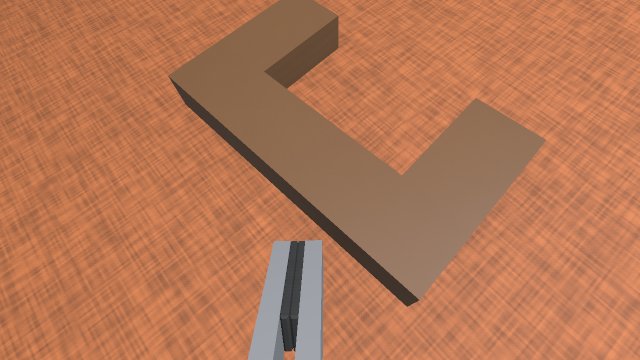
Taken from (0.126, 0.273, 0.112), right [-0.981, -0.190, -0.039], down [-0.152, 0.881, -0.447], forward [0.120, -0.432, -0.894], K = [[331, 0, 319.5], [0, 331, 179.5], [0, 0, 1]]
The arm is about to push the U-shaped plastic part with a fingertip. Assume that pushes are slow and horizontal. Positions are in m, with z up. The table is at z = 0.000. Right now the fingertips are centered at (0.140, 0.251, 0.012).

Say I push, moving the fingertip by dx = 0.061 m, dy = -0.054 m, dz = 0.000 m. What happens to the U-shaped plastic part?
It slides along with almost no turn.

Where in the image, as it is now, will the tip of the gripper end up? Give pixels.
(179, 94)

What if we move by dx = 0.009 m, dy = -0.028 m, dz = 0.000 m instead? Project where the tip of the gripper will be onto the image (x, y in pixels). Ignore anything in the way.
(291, 171)

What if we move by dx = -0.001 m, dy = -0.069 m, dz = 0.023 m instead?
(339, 37)
